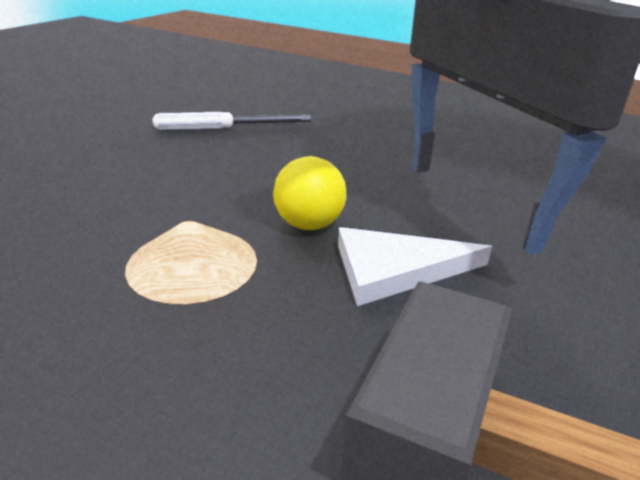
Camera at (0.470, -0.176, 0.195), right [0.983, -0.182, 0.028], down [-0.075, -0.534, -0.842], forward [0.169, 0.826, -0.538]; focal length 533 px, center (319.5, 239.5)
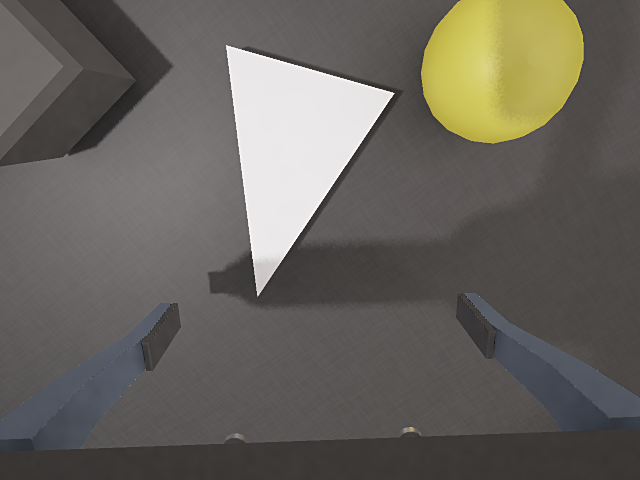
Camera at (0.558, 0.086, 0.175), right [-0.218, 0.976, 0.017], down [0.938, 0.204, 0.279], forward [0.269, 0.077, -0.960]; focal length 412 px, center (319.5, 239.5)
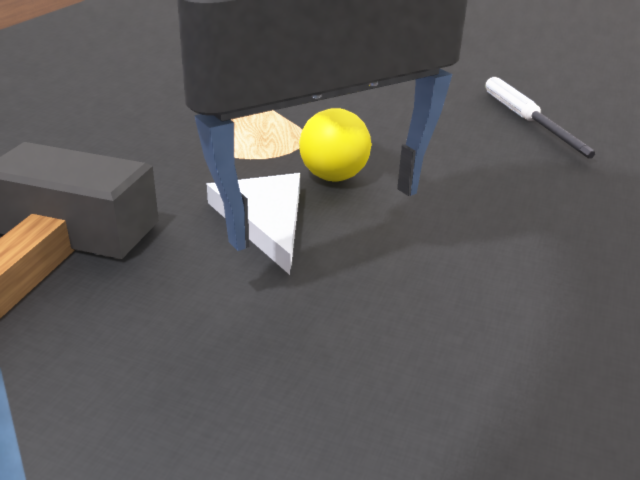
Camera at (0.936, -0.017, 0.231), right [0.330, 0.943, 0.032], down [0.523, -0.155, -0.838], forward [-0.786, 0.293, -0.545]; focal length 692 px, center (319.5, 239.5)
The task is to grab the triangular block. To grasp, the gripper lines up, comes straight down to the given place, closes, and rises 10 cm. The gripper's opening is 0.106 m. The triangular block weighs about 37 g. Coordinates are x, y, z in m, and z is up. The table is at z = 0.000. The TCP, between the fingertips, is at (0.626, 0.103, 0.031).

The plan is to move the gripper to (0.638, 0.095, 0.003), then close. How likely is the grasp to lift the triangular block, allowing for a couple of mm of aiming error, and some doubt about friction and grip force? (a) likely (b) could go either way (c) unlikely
c
